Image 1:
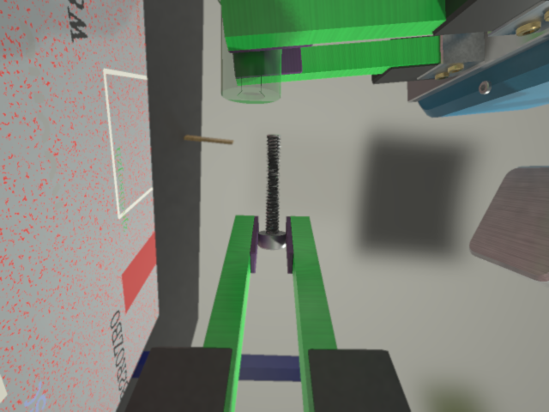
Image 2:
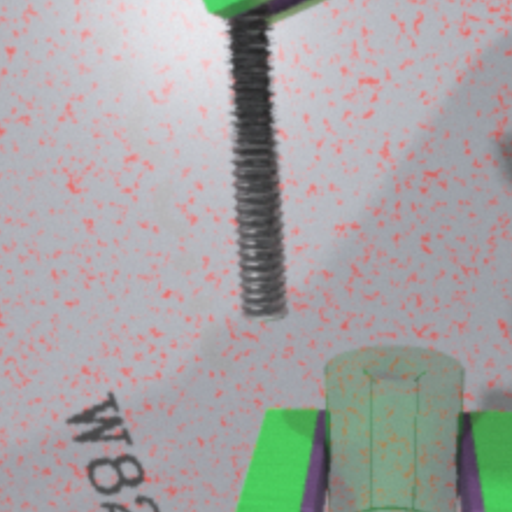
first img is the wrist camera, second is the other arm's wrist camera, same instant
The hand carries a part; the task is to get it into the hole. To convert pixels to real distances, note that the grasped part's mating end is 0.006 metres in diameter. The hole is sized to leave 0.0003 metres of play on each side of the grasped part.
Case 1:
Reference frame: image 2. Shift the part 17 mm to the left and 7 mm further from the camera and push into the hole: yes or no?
No. That move goes the wrong way. Shift the part 17 mm to the right and 7 mm further from the camera. Then guide it straight in.
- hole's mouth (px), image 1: (251, 96)
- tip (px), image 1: (273, 135)
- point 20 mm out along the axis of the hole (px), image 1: (250, 157)
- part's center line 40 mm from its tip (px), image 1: (272, 234)
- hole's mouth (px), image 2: (394, 368)
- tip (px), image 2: (265, 315)
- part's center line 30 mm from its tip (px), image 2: (249, 48)
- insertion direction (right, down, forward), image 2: [-0.01, 0.92, 0.39]
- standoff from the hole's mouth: 10 mm
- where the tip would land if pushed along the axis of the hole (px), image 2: (269, 390)
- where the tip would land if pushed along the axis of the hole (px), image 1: (274, 108)
